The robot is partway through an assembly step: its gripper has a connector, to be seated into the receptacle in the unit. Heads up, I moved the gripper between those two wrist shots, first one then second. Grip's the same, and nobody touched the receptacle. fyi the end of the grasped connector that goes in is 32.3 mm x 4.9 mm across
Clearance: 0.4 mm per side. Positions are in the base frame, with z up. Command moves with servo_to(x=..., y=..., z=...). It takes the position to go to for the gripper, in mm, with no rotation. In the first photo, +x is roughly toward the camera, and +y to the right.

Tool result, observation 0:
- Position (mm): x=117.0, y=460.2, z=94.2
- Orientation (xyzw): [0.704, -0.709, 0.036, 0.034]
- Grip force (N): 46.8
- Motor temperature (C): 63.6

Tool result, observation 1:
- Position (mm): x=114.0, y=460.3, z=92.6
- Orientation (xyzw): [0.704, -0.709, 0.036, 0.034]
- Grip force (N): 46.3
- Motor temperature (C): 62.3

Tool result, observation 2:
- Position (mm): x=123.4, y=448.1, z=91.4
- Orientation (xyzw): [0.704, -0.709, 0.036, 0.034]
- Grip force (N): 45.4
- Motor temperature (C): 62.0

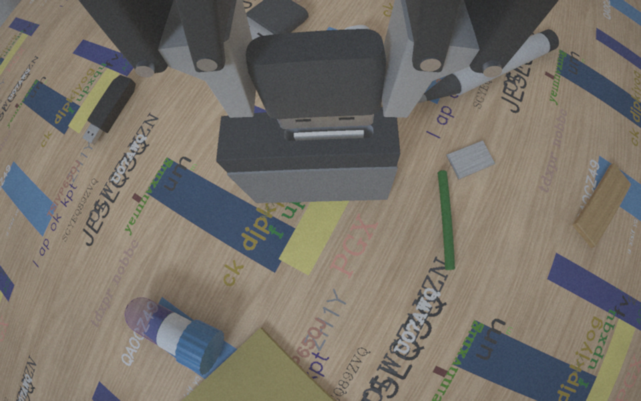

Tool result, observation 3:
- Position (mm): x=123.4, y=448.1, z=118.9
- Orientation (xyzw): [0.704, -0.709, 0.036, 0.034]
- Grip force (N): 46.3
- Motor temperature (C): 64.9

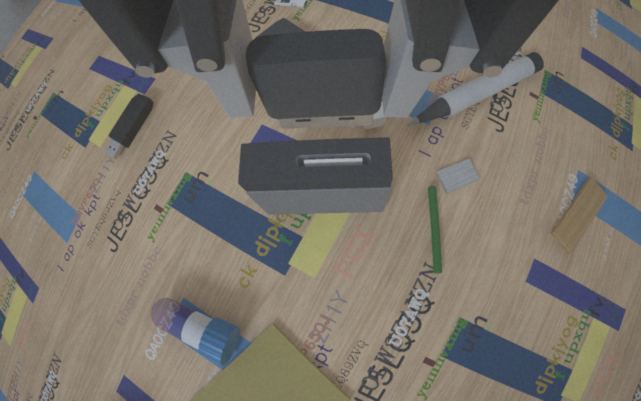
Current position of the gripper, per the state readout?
x=123.4, y=448.1, z=118.9
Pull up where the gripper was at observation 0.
x=117.0, y=460.2, z=94.2
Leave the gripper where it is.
servo_to(x=123.4, y=448.1, z=118.9)
